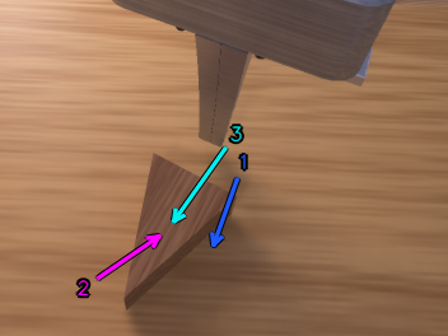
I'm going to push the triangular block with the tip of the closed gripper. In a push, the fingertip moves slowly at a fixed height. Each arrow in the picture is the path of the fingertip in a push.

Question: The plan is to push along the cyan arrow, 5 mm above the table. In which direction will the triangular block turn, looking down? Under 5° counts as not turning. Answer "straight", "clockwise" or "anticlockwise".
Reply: straight
